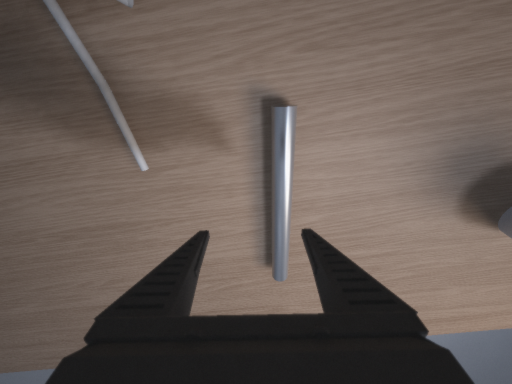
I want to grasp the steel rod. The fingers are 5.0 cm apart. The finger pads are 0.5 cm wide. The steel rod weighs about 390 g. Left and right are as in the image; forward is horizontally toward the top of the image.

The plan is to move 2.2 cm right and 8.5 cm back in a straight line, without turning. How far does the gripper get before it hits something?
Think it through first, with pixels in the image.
Path of the gripper's tip: (255, 232) to (284, 320)
Height above the table: 8.0 cm to 8.0 cm
Nothing is in the way.
Answer: All the way
